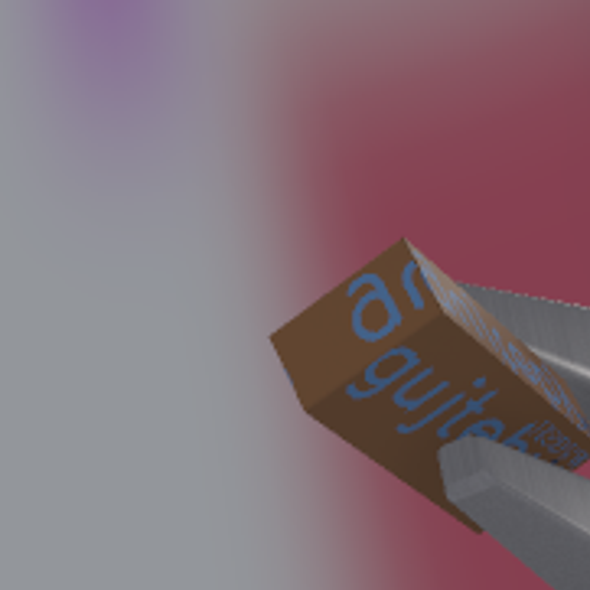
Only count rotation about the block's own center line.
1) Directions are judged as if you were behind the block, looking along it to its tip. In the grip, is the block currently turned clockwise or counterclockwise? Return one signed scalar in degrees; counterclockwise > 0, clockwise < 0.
-16
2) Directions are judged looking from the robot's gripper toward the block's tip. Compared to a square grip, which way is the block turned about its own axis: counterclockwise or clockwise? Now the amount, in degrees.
Clockwise, 16 degrees
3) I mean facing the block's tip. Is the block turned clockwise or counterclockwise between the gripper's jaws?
Counterclockwise
